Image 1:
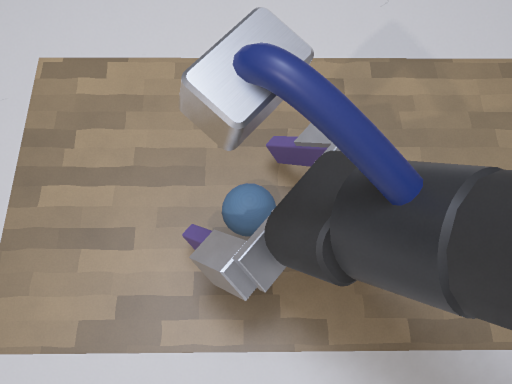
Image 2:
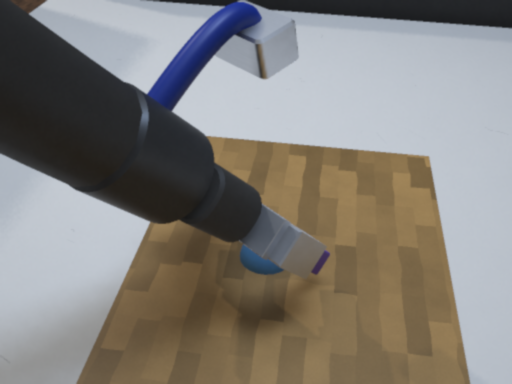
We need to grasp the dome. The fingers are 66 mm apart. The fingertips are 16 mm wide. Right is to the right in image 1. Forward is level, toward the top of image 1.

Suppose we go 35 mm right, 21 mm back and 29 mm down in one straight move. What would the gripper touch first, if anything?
The table
